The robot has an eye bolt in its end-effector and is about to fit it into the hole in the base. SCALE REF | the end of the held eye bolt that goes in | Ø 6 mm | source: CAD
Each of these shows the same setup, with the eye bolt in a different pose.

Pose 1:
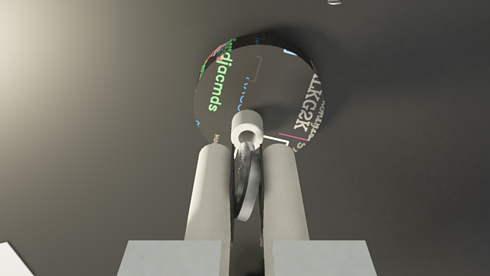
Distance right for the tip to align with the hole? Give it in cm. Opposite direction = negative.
0.02
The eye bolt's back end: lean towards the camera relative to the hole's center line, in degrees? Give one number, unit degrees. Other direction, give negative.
0.0
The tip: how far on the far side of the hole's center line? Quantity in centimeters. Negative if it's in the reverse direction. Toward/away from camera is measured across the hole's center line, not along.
0.01
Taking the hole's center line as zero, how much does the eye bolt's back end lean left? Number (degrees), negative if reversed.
0.0
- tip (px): [246, 147]
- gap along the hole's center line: 0.67 cm

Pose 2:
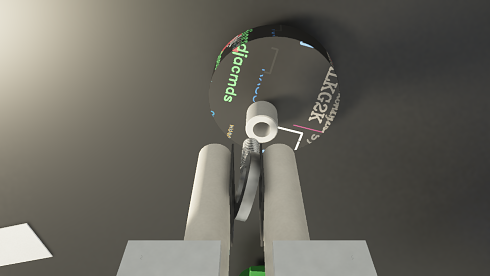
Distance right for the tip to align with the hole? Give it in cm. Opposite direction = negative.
0.37
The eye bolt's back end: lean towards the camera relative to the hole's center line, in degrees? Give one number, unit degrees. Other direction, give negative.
-2.8
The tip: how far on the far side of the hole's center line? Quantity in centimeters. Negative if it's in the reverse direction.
0.03
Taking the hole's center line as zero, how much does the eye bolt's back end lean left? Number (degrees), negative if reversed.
2.2
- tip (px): [251, 143]
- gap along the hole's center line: 0.93 cm

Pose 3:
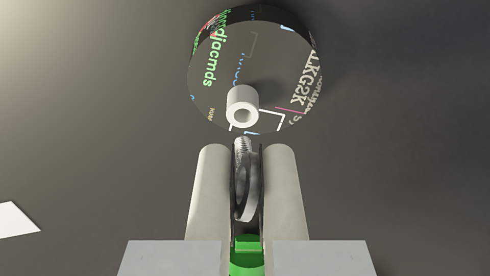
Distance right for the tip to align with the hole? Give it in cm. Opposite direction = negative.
-0.01
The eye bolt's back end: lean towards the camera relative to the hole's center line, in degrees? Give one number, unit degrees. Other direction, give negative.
2.2
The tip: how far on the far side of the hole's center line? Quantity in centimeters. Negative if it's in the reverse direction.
0.38
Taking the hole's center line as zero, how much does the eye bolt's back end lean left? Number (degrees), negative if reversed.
-3.5
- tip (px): [242, 141]
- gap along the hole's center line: 1.02 cm

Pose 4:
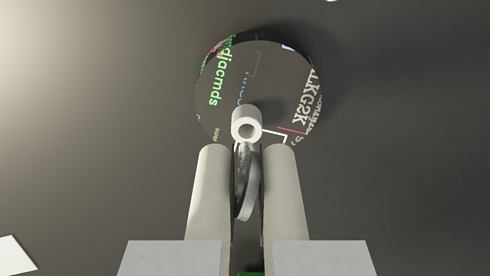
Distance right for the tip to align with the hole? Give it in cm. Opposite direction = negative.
0.00
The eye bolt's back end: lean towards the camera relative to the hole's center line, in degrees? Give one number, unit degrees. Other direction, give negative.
0.0
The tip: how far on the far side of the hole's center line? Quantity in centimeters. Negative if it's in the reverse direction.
0.00
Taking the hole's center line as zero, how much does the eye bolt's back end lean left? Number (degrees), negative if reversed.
0.0
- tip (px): [246, 147]
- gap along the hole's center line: 1.19 cm

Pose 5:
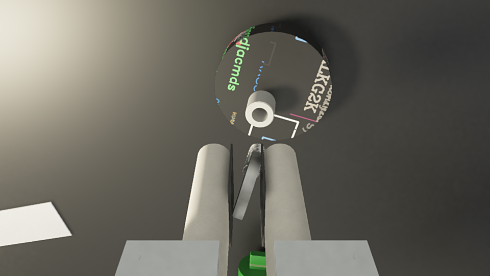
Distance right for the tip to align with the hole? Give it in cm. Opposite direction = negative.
-0.15
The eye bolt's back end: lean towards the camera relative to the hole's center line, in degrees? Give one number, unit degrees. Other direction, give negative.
1.9
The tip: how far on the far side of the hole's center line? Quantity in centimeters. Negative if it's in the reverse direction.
-0.09
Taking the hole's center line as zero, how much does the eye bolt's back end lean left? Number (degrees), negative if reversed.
4.1
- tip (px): [257, 149]
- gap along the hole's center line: 2.89 cm

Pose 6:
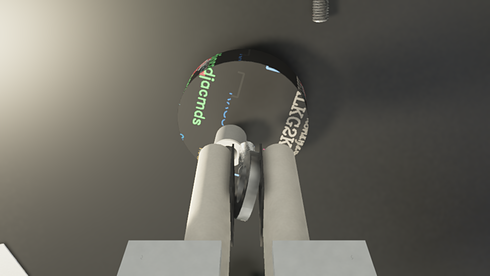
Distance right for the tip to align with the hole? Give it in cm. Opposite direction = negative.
-0.64
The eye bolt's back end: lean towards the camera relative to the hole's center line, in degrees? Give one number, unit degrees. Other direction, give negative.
0.0
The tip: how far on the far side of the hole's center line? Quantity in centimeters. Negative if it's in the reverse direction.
-0.57
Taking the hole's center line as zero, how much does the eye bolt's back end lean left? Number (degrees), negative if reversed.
-3.7
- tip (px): [246, 147]
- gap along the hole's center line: 0.30 cm

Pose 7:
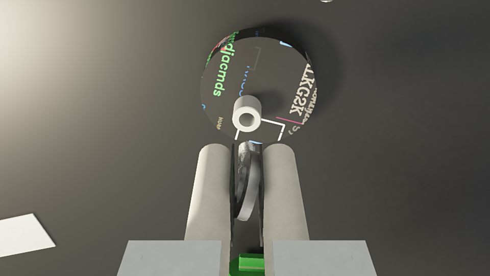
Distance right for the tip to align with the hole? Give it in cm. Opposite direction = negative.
-0.08
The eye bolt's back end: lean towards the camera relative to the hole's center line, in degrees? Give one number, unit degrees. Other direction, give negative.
0.5
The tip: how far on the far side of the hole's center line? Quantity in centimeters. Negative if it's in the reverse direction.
-0.40
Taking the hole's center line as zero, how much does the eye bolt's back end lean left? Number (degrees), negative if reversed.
-2.1
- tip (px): [246, 147]
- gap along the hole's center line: 2.81 cm

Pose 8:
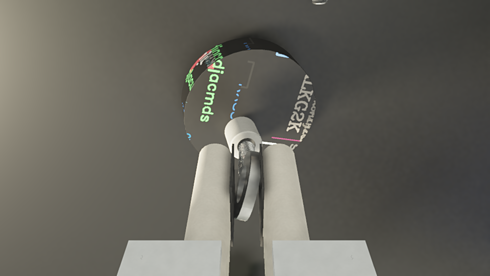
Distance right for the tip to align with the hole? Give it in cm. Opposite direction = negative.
0.00
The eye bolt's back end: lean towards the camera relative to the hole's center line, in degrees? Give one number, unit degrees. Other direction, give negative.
4.2
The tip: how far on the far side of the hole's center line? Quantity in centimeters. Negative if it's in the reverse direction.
-0.02
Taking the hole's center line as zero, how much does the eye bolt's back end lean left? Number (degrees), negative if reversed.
11.2
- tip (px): [246, 147]
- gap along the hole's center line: 0.13 cm
